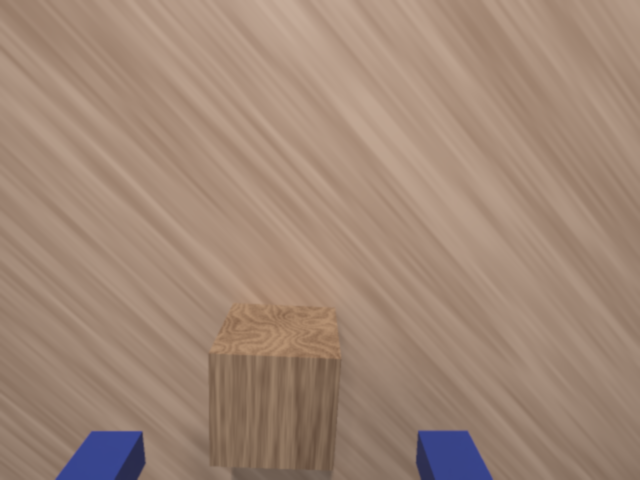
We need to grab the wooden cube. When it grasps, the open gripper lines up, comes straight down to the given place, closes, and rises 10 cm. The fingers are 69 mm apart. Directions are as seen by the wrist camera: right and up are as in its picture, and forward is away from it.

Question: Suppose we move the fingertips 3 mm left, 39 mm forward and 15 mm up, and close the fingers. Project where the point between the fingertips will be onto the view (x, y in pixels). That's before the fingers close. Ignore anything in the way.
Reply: [283, 346]

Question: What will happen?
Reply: It's held firmly, and lifts cleanly.
